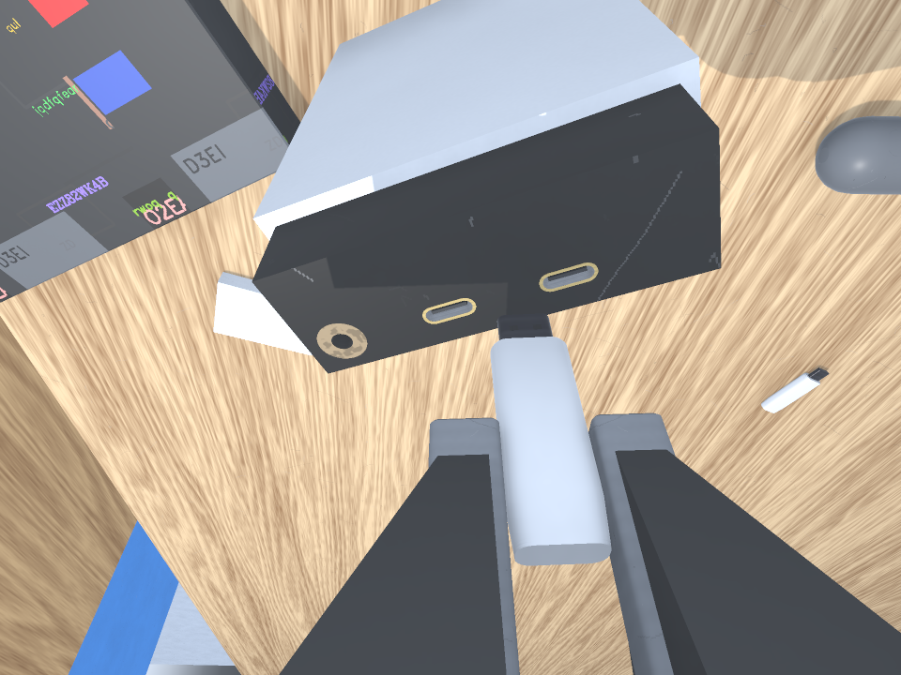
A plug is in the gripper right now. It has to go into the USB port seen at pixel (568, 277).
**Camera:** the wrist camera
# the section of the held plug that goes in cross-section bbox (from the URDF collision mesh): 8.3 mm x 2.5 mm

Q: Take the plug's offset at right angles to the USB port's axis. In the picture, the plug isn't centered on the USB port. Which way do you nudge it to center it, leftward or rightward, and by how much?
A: Rightward, 9 mm

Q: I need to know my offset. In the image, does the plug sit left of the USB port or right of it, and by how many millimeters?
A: Left of it, 9 mm

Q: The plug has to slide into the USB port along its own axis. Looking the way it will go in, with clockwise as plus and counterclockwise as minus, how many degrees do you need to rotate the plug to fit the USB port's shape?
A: -18°

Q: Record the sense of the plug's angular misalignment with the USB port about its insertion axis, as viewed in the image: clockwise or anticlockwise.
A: clockwise

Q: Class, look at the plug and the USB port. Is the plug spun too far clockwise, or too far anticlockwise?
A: clockwise
